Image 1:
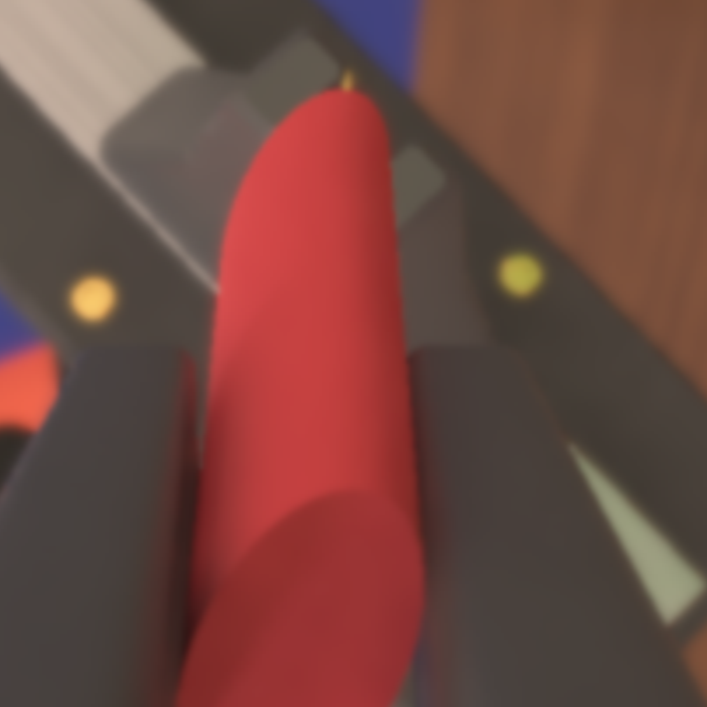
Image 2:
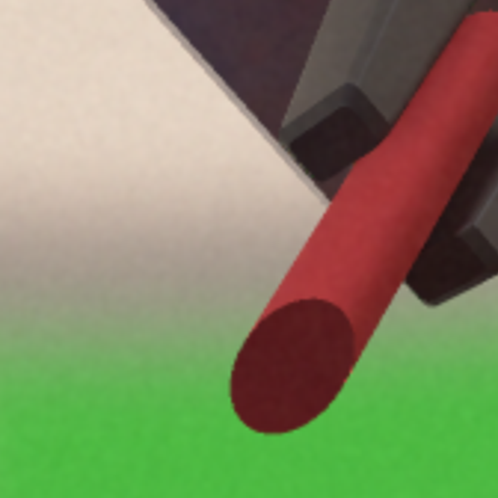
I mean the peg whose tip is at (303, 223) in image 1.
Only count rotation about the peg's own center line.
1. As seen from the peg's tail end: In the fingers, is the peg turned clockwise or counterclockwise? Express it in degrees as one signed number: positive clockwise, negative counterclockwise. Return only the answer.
19
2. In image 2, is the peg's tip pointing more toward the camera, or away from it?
Toward
